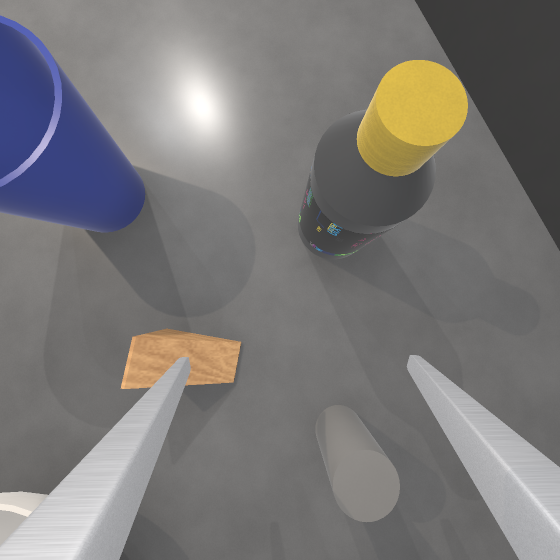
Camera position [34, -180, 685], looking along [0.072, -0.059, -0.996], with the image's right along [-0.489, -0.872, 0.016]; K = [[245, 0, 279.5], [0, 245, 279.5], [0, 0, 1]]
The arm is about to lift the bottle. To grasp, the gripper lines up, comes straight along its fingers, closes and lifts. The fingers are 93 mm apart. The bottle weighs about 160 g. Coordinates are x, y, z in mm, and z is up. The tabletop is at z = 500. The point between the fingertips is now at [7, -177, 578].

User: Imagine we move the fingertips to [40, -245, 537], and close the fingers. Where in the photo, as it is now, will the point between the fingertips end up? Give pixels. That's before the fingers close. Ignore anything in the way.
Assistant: [362, 241]

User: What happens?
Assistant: It slips out as the fingers close.
